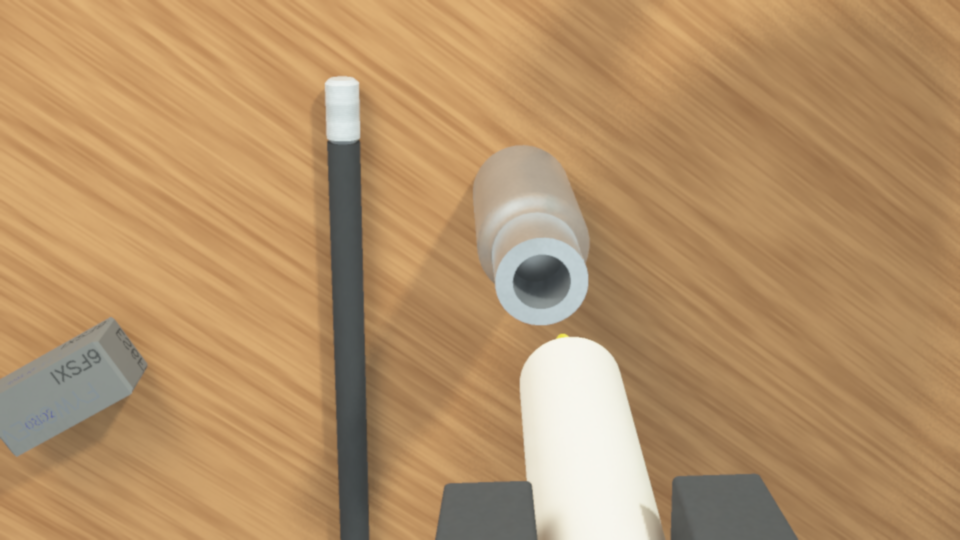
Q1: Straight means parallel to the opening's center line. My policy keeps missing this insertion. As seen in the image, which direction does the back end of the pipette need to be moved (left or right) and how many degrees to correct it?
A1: Right, 2 degrees

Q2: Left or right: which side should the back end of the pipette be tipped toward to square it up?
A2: Right

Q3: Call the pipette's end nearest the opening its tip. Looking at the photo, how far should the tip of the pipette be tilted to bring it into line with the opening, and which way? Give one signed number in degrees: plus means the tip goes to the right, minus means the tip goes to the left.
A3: -2°

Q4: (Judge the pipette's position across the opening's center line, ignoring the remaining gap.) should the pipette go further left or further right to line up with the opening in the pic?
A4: further left

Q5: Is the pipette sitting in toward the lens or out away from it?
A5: in

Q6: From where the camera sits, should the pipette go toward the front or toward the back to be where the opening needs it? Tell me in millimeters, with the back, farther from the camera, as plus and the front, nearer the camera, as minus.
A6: +2.7 mm
